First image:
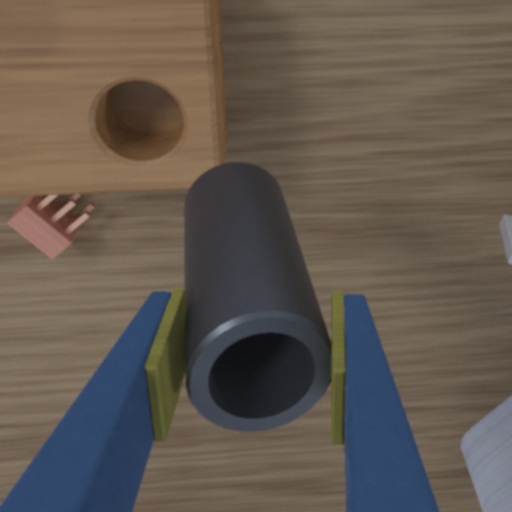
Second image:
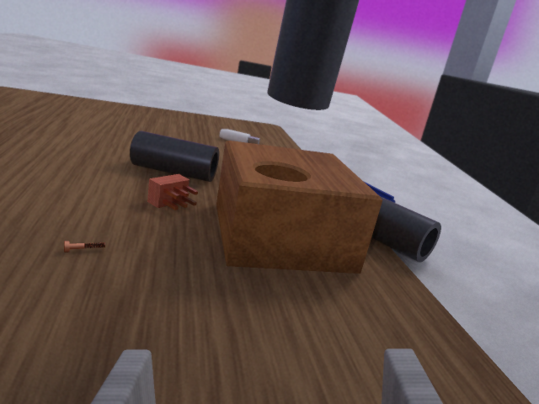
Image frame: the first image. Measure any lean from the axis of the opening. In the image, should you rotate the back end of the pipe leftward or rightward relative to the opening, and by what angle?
Leftward, 7°
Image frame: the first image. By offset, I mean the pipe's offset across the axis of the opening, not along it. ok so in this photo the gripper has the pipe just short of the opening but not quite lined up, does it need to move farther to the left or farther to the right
farther to the left
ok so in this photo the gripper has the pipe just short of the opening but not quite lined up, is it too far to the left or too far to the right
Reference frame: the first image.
too far to the right
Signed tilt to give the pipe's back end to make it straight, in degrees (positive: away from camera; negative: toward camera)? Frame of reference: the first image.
+3°
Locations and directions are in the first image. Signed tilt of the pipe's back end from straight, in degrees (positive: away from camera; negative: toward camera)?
-3°
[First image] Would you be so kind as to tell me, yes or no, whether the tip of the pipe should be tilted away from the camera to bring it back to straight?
No
